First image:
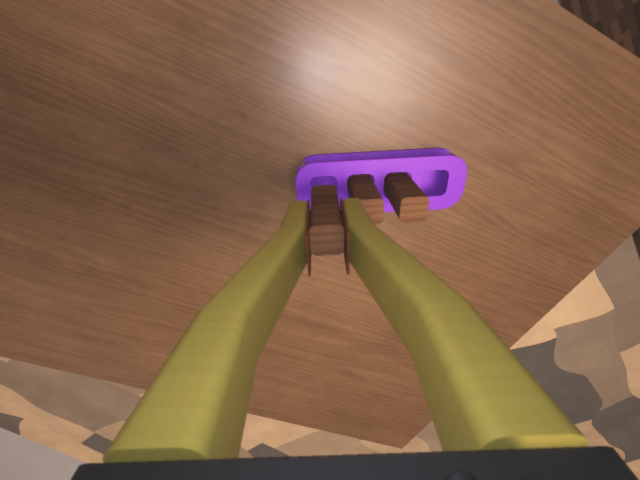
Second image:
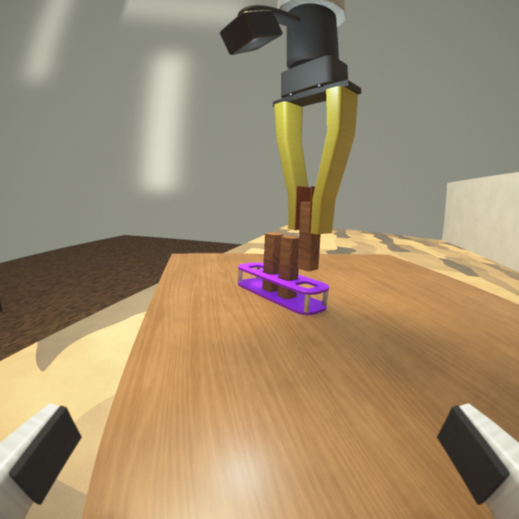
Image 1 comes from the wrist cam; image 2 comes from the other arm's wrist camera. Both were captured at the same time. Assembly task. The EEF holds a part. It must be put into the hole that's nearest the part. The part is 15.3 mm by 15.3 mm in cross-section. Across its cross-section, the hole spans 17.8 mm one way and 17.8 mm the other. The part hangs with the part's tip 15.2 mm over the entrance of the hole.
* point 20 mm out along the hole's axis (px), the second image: (308, 263)

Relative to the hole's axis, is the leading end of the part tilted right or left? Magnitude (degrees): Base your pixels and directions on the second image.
right, 1°
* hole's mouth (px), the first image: (323, 189)
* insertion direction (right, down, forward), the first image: [-0.01, -0.51, 0.86]
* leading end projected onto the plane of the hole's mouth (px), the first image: (323, 188)
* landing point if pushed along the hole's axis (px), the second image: (306, 284)
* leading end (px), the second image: (307, 268)
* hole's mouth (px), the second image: (306, 284)
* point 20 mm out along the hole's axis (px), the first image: (324, 200)
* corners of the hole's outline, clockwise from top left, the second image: (293, 283), (306, 280), (320, 285), (307, 288)

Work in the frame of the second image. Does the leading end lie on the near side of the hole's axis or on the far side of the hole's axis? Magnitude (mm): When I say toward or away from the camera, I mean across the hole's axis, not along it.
0 mm
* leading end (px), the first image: (324, 197)
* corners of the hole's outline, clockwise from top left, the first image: (309, 176), (337, 175), (337, 201), (311, 202)
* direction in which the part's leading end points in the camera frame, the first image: [0.00, -0.48, 0.88]
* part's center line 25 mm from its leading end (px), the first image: (325, 212)
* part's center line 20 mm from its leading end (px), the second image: (309, 246)

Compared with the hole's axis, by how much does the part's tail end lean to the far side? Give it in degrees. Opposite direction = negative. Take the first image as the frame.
-2

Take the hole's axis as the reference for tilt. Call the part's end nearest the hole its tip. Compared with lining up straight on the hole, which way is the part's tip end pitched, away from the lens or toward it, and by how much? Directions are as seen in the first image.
Away from the lens, 2°
